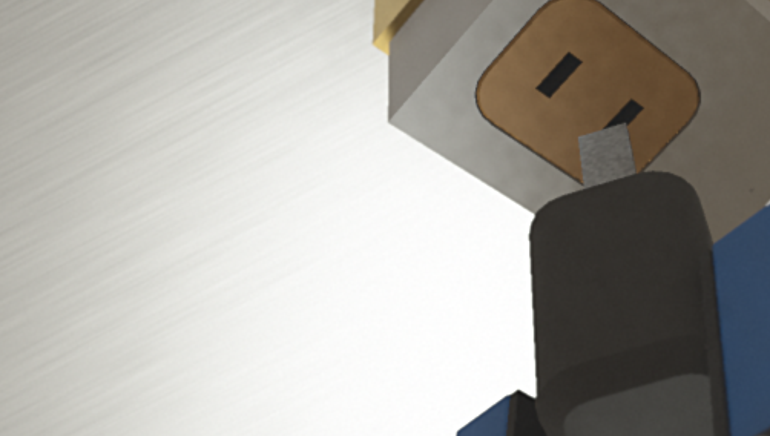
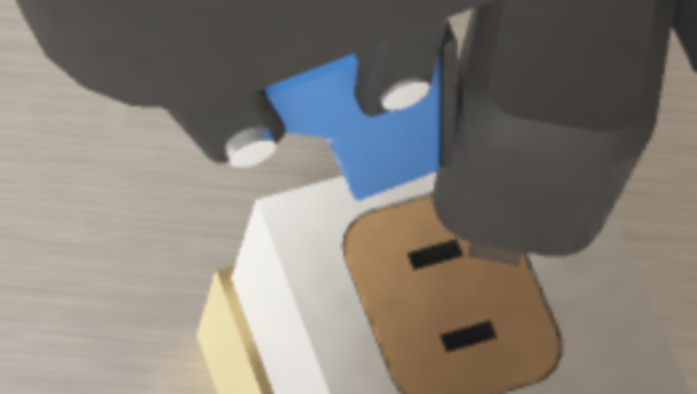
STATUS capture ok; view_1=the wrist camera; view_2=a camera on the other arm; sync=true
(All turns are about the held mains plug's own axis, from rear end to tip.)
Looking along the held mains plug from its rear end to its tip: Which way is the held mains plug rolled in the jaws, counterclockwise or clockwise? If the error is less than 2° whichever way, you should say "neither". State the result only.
clockwise
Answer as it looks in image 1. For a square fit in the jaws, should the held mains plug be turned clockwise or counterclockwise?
counterclockwise
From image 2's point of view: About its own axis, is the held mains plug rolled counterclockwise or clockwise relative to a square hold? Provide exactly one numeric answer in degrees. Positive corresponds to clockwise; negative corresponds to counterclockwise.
31
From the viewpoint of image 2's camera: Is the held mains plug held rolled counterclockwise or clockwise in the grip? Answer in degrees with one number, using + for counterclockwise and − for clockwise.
-31
